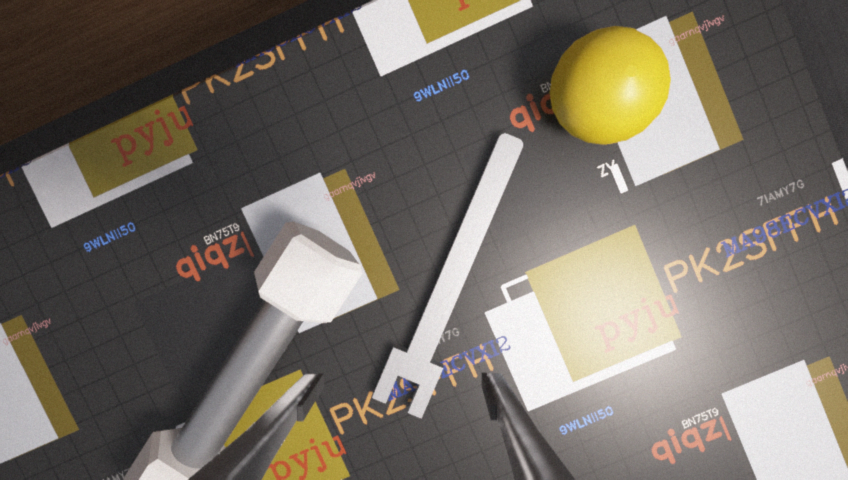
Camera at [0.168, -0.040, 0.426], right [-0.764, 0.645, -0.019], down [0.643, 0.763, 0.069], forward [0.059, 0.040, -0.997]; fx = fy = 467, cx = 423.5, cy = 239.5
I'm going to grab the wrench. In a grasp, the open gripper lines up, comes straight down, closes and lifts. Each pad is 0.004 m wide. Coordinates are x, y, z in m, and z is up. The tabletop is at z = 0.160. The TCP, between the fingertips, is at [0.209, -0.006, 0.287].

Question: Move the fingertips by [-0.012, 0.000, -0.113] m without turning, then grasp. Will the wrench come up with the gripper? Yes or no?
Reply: No

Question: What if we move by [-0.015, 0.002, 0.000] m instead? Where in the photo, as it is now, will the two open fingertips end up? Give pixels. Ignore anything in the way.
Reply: [364, 355] and [523, 354]

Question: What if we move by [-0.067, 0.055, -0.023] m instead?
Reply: [584, 355] and [723, 354]

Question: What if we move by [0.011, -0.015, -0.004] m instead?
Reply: [269, 363] and [421, 362]

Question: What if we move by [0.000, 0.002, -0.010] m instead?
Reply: [335, 374] and [482, 373]
